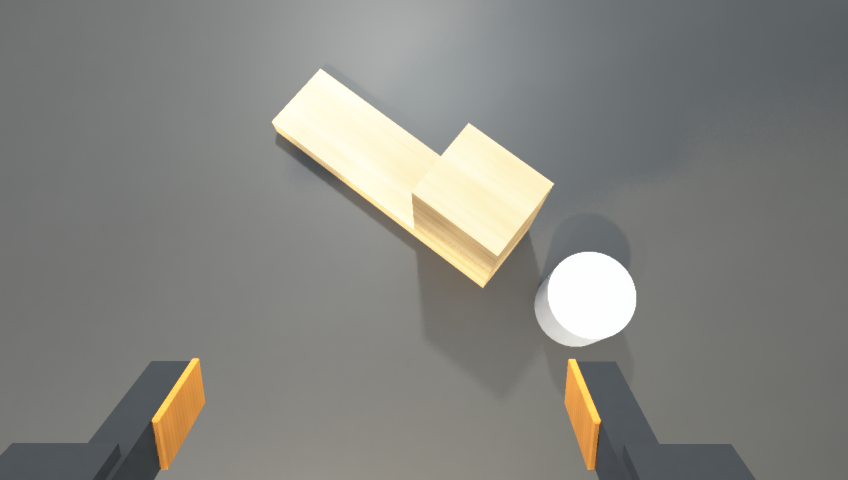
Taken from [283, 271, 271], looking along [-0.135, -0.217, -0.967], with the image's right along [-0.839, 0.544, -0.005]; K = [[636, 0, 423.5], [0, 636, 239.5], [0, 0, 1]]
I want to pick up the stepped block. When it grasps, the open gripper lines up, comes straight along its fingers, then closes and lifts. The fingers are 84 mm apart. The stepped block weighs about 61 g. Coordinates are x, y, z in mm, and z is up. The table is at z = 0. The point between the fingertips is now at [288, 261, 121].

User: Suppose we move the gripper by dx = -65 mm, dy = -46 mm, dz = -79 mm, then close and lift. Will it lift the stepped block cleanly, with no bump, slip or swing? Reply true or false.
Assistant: true

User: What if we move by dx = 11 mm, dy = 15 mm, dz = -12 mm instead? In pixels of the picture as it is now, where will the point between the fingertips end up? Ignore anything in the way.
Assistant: [382, 463]

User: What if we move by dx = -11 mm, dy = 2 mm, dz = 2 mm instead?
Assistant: [430, 362]
